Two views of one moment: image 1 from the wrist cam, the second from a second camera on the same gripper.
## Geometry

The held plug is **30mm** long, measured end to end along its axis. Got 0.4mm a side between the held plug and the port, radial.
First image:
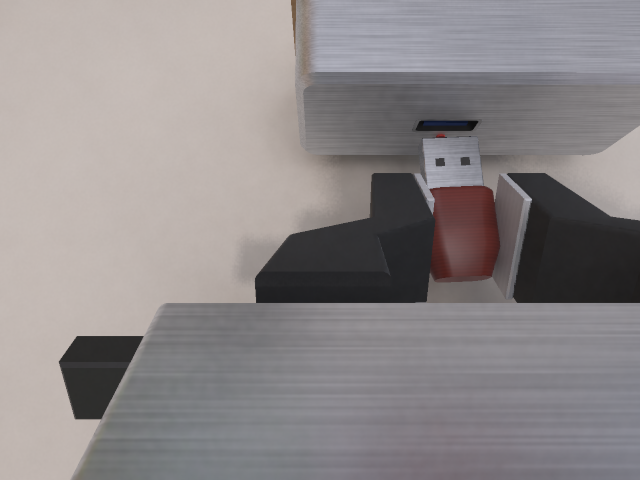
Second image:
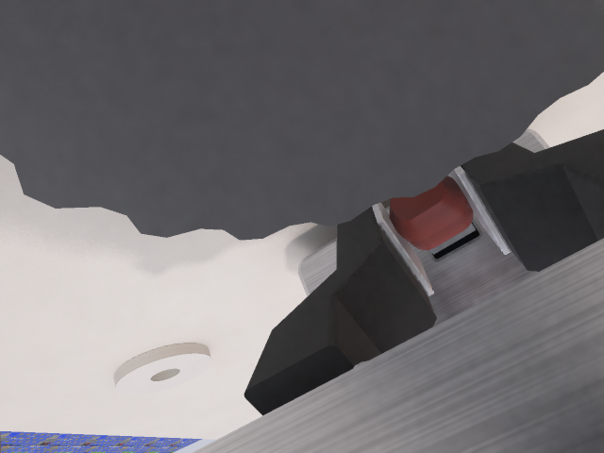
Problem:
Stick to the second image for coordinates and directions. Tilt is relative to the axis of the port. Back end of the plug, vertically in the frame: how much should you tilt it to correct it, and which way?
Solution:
2°, up
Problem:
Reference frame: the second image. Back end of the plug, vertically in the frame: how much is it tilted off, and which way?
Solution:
2°, down
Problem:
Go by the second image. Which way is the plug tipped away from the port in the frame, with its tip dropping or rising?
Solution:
rising
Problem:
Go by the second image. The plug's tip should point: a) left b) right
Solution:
a
